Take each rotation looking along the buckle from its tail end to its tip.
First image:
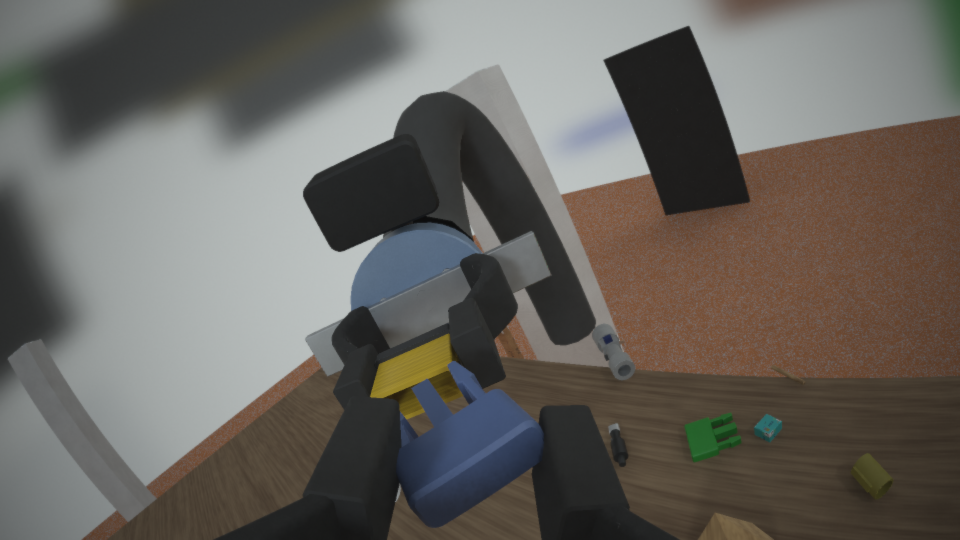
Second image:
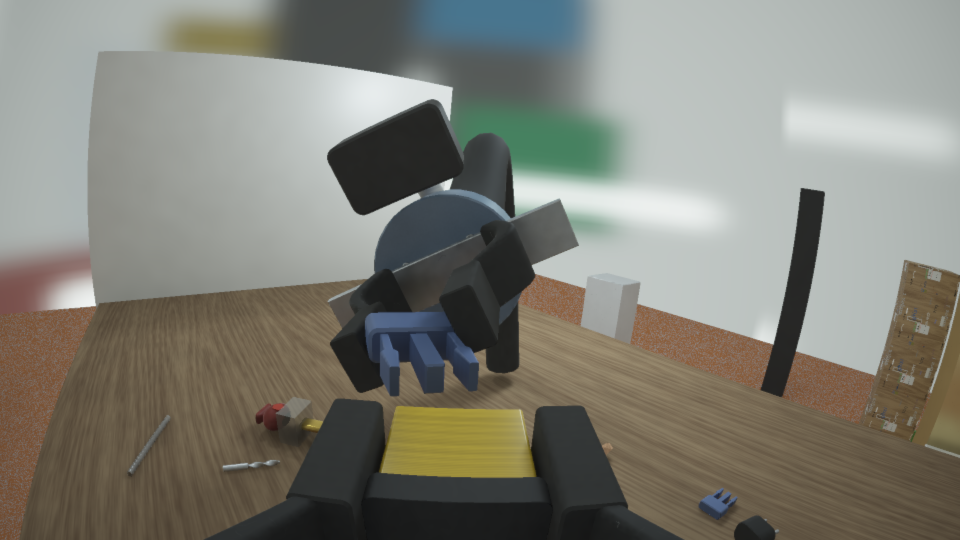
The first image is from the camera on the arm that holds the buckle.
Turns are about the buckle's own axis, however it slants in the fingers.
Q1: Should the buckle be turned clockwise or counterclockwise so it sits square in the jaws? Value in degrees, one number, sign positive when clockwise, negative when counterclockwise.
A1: 30
